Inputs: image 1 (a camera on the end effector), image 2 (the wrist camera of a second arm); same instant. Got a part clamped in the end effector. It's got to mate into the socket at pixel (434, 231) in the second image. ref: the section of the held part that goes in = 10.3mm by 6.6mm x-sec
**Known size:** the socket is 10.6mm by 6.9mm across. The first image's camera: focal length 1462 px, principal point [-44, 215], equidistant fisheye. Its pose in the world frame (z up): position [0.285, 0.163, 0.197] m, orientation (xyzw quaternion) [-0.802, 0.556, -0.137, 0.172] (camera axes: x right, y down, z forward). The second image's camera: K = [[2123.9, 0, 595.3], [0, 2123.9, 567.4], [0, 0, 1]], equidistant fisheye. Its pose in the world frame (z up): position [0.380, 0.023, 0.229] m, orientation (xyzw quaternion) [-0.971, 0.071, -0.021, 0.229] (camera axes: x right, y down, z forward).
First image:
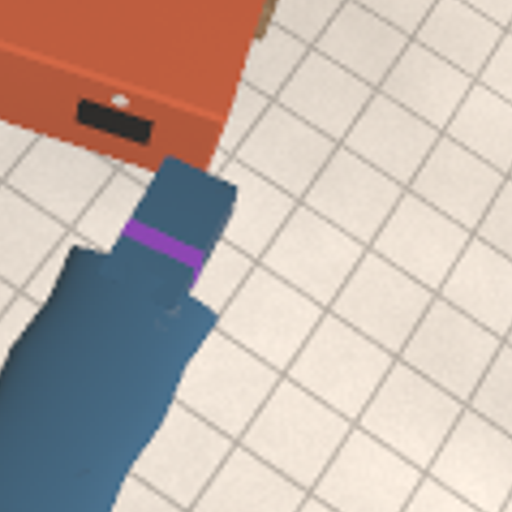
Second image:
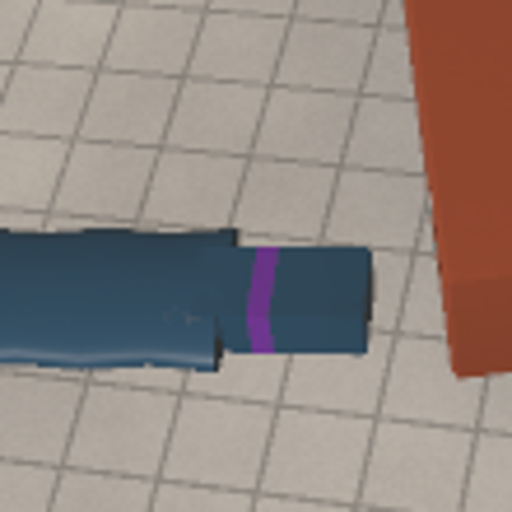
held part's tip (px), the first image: [201, 182]
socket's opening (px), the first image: [114, 122]
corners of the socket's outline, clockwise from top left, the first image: [79, 97], [154, 122], [147, 146], [74, 121]
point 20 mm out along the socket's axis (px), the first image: [68, 247]
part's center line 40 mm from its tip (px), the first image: [53, 441]
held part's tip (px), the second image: [369, 301]
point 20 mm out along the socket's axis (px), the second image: [267, 252]
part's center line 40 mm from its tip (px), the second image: [26, 296]
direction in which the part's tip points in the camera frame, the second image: [1.00, 0.03, 0.00]
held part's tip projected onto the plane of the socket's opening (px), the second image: [443, 292]
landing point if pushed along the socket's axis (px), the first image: [218, 129]
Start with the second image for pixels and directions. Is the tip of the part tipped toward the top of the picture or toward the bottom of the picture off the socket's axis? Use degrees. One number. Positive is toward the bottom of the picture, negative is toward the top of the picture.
8
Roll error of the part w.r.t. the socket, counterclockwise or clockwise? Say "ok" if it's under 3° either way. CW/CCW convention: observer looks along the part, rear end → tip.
counterclockwise
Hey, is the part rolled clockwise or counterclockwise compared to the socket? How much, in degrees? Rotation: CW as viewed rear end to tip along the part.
counterclockwise, 7°
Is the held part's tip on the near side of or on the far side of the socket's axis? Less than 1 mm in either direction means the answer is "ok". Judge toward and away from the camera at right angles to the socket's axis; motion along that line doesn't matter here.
near side
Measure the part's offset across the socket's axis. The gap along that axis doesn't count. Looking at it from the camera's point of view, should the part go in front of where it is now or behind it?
behind
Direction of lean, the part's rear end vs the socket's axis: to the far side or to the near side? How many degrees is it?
far side, 6°
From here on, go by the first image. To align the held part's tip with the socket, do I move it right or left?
left
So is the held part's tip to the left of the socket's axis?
no
